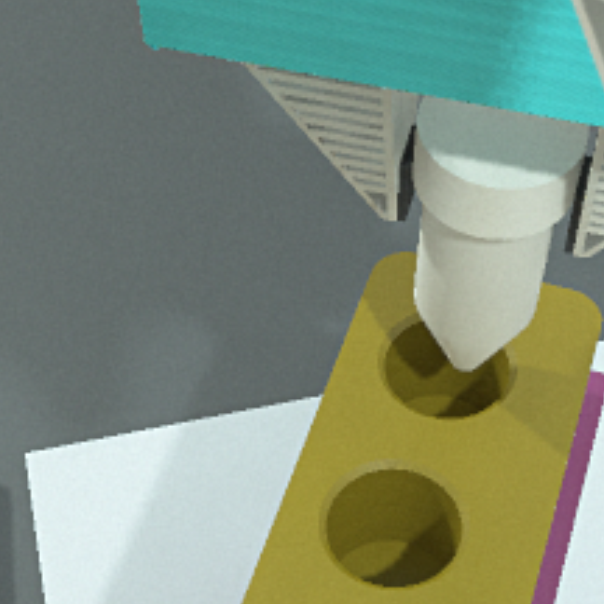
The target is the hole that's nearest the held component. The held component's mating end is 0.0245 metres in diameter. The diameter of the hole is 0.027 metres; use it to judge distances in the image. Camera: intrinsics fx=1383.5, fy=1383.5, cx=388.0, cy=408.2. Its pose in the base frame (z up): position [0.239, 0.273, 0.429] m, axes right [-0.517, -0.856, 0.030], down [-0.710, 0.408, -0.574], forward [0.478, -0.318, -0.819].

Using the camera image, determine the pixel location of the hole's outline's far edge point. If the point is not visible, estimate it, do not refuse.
(453, 313)

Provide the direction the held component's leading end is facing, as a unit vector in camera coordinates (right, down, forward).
[-0.05, 0.55, 0.84]

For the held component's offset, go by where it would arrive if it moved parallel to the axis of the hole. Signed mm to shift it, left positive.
3.6 mm

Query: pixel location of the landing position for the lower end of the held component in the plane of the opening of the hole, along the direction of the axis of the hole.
(464, 363)

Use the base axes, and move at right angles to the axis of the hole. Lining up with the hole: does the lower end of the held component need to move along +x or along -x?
+x

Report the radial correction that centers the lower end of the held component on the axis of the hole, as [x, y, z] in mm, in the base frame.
[2.0, 3.1, 0.0]

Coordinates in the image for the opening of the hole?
(447, 362)

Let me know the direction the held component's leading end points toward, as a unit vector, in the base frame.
[0.04, 0.00, -1.00]

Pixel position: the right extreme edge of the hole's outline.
(510, 369)

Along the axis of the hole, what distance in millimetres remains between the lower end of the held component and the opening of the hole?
1.5 mm

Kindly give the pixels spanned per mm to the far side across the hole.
3.7

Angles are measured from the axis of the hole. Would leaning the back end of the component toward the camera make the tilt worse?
Yes

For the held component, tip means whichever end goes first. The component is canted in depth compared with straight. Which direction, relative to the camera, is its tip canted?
Away from the camera

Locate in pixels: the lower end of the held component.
(465, 359)

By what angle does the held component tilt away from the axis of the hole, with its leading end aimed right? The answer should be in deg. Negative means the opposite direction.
-1
